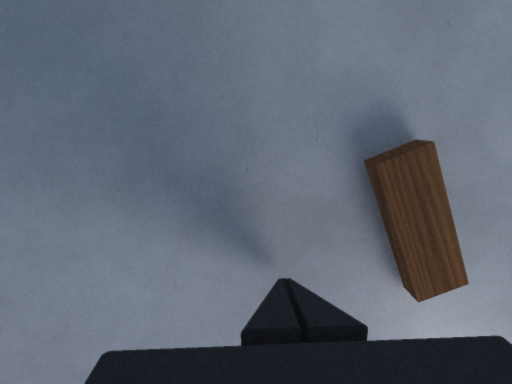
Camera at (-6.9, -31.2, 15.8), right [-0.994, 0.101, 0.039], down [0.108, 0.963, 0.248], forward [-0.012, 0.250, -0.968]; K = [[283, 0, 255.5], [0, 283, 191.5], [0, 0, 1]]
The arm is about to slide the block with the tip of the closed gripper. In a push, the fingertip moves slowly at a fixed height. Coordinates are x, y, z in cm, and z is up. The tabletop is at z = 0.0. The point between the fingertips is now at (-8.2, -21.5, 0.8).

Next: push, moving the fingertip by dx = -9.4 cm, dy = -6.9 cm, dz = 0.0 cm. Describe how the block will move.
It slides, and turns clockwise by about 45° (seen from above).

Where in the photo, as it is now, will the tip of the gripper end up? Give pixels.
(445, 151)

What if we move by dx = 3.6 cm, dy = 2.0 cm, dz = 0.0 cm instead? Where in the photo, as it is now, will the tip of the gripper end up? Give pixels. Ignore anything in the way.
(228, 318)

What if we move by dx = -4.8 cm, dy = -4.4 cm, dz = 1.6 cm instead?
(375, 215)
